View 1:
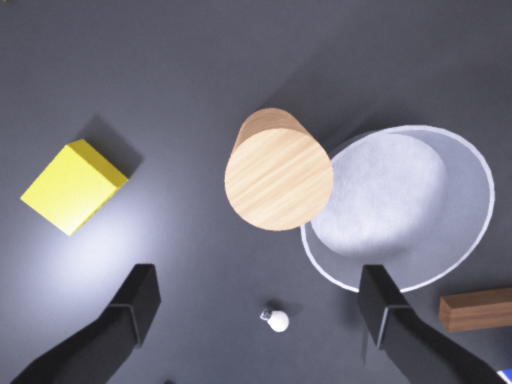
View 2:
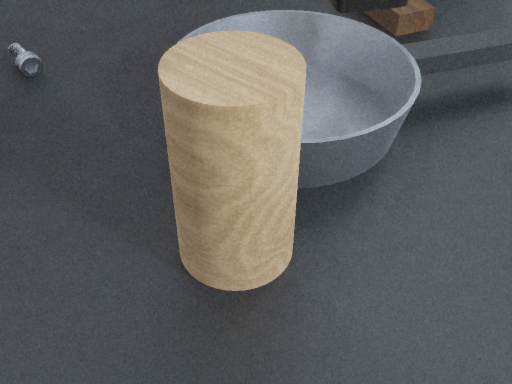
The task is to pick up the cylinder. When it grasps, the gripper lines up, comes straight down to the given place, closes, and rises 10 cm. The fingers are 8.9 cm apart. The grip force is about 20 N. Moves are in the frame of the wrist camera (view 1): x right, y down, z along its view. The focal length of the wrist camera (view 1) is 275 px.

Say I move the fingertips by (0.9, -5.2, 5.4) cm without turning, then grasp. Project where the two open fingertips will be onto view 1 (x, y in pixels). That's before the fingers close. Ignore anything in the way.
(201, 175) and (340, 175)

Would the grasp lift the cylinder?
Yes.

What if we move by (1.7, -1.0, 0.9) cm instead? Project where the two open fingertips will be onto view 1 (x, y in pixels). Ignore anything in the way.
(200, 256) and (388, 256)

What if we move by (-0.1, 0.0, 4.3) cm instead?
(182, 259) and (330, 260)

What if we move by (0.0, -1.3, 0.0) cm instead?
(158, 254) and (359, 255)

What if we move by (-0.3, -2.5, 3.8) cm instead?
(175, 218) and (328, 218)

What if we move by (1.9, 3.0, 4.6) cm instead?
(216, 307) and (361, 308)

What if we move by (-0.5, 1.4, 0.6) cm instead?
(151, 308) and (342, 309)

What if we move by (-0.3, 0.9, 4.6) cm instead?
(179, 272) and (325, 273)

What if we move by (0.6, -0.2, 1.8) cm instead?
(183, 267) and (358, 268)
